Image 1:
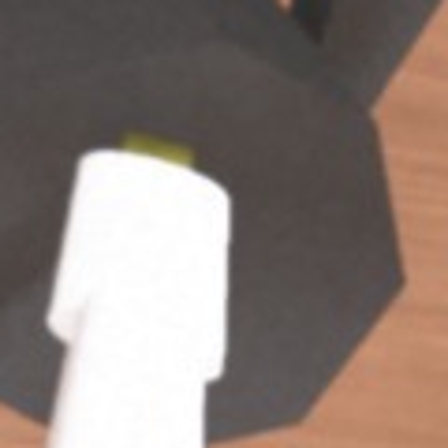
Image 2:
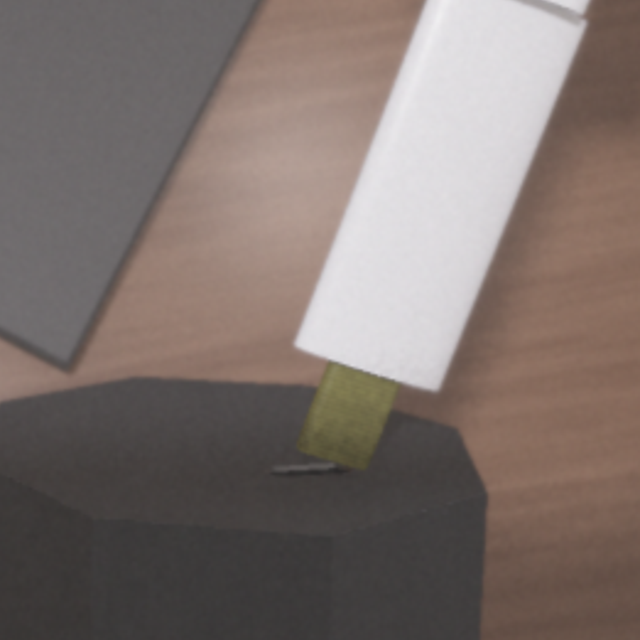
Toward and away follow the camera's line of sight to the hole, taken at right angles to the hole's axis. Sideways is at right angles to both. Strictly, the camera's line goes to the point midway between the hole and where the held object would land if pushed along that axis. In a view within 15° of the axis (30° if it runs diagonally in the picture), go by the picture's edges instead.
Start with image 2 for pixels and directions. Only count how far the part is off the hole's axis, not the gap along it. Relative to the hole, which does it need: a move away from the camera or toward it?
away

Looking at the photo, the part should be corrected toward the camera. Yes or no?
No

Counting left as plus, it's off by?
-1 mm

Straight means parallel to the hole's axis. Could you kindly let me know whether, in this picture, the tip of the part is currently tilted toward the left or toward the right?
The tip is tilted toward the left.
